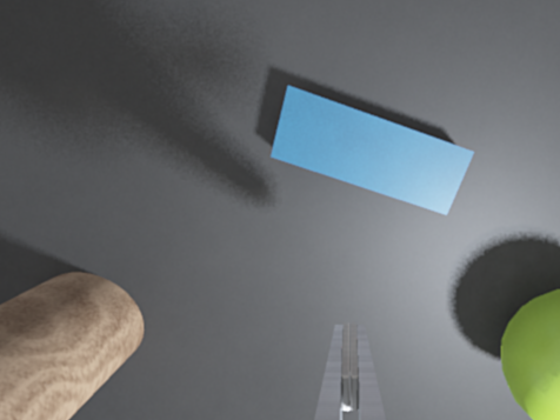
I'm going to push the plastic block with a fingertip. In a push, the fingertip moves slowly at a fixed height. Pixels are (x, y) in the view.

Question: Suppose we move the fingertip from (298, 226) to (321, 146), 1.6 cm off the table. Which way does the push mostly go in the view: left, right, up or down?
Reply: up

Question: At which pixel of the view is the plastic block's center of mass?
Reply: (371, 152)

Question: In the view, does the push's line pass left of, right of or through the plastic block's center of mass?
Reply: Left of it

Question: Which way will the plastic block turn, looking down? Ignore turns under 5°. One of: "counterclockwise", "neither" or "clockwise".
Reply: clockwise
